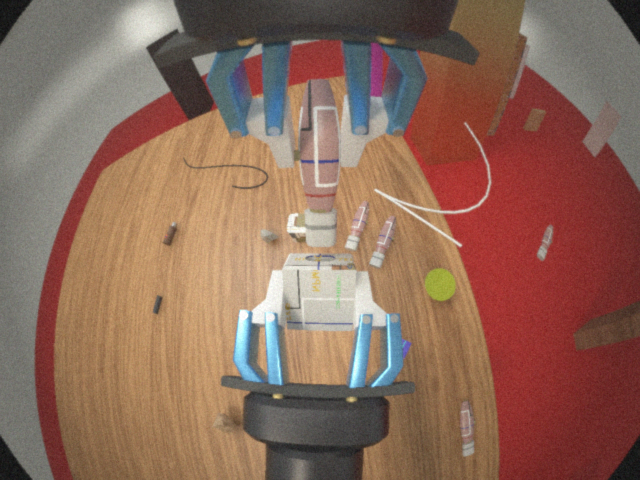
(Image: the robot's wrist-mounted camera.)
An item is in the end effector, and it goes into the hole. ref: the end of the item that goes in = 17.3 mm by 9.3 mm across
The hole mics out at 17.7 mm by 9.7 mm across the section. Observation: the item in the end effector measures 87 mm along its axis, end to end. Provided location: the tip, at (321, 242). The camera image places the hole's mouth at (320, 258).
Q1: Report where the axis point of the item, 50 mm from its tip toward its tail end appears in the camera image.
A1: (319, 154)
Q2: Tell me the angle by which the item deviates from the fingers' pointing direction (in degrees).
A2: 40°
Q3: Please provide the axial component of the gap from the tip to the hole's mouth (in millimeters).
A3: 9 mm
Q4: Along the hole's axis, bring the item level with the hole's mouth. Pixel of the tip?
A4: (321, 257)
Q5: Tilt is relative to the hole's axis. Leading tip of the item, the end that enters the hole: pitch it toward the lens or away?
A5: Toward the lens
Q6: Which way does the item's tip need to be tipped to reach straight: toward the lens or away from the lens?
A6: Toward the lens, by 15°.
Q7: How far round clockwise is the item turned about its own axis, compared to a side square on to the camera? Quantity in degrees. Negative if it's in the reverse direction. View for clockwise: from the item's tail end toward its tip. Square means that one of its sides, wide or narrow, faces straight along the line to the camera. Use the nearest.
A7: 2
